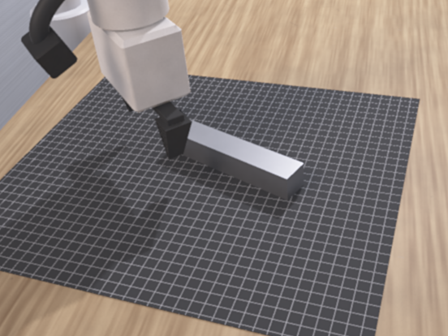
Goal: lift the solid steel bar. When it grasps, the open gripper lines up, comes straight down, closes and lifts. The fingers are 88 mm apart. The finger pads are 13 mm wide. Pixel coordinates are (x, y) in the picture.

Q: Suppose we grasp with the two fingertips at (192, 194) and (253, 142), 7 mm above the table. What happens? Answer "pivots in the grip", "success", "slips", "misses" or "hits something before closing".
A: success
